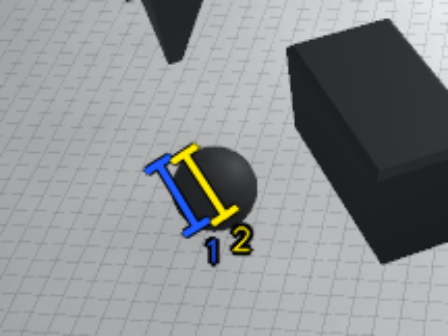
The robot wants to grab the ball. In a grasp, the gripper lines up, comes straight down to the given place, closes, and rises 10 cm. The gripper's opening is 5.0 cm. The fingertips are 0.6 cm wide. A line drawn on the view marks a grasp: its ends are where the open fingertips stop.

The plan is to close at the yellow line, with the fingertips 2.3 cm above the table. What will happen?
It's held firmly, and lifts cleanly.
